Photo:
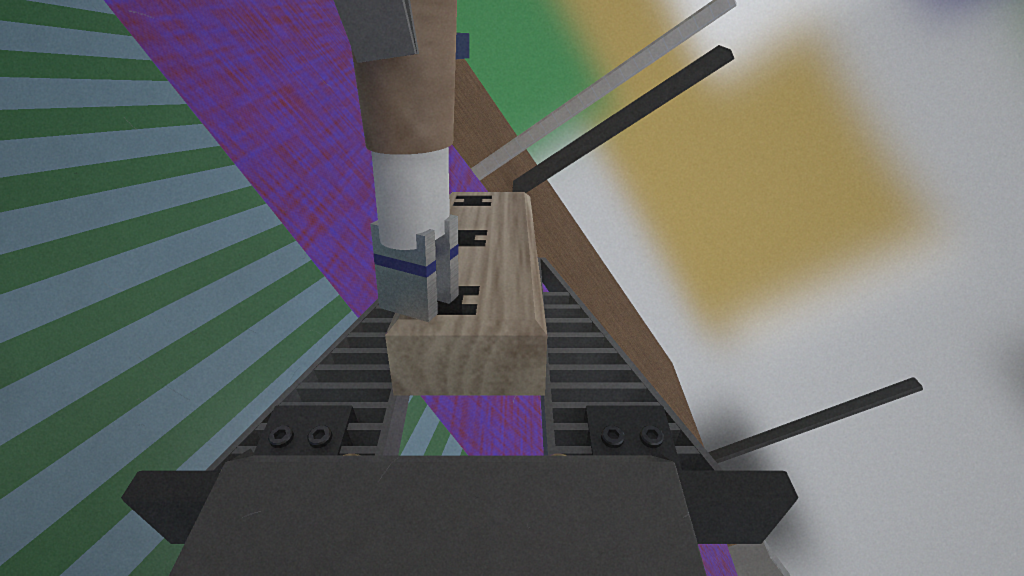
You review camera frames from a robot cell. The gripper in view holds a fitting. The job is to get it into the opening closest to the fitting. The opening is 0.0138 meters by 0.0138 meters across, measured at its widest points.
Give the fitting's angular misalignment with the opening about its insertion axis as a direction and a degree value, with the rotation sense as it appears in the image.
clockwise 24 deg
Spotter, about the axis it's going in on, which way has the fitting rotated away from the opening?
Clockwise
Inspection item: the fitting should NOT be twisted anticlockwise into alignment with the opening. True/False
False
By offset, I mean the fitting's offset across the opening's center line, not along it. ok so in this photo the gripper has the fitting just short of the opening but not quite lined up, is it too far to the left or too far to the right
too far to the left
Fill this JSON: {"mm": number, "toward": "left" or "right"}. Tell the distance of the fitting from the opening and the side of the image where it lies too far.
{"mm": 6, "toward": "left"}
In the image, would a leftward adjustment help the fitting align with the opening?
No
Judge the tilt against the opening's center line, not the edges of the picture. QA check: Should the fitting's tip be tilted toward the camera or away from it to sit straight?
The tip should be tilted 3° toward the camera.
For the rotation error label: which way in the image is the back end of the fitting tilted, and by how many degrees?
Right, 2°
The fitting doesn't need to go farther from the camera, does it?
Yes, it does.
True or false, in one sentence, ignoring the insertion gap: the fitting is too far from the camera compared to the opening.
False, it is not too far from the camera.
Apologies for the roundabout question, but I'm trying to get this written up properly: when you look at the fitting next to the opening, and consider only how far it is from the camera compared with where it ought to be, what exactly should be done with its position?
Move it farther from the camera
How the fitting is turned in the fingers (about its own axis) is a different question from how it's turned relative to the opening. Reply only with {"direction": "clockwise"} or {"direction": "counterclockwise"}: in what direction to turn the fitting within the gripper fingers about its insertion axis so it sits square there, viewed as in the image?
{"direction": "counterclockwise"}
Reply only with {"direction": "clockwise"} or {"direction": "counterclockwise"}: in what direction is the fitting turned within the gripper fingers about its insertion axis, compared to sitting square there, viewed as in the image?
{"direction": "clockwise"}
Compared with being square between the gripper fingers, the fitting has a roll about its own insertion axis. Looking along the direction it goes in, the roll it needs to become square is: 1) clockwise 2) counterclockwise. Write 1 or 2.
2
